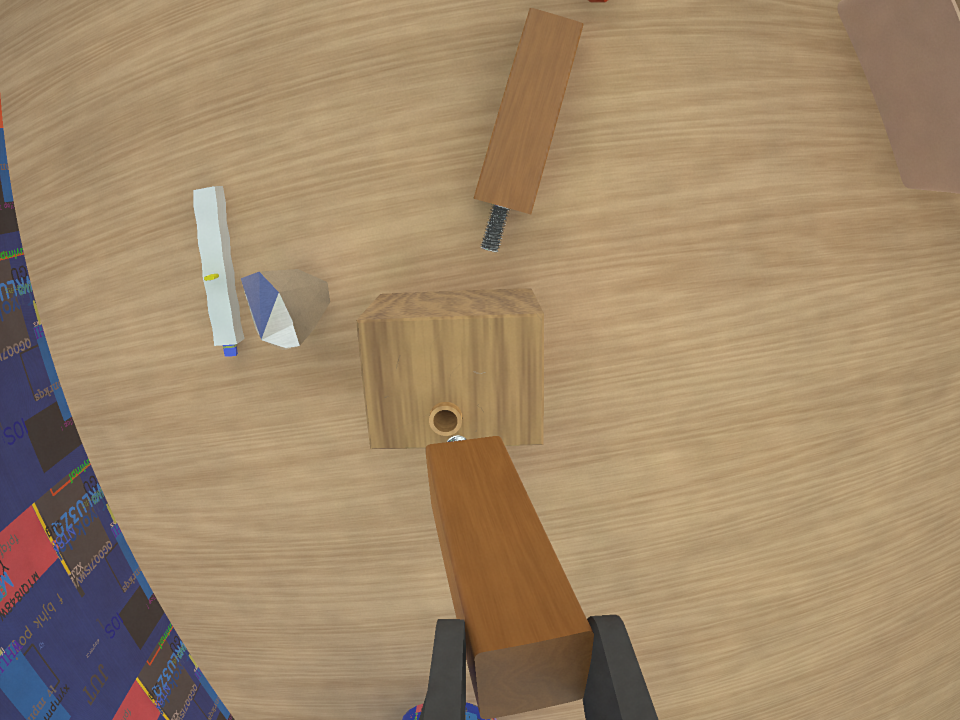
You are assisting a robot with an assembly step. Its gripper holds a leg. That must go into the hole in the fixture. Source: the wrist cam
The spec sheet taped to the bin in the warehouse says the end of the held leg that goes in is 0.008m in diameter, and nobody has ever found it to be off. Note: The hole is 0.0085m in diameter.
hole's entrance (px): (445, 421)
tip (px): (457, 445)
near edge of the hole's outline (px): (446, 409)
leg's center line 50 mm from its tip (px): (487, 537)
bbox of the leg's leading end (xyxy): [445, 435, 468, 456]
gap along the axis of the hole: 15 mm
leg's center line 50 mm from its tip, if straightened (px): (449, 538)
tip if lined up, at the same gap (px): (442, 440)
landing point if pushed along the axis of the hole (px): (458, 425)

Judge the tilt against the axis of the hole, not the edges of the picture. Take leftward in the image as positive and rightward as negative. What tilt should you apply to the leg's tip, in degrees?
-10°

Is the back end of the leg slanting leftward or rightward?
It slants rightward.

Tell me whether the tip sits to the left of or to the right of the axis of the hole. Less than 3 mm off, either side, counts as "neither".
right

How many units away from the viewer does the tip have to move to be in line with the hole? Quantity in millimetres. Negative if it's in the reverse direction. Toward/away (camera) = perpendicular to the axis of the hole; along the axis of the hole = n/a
-1

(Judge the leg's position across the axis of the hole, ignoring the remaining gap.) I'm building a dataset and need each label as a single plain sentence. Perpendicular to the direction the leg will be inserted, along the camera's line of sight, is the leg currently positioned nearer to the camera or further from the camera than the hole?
It is positioned further from the camera.
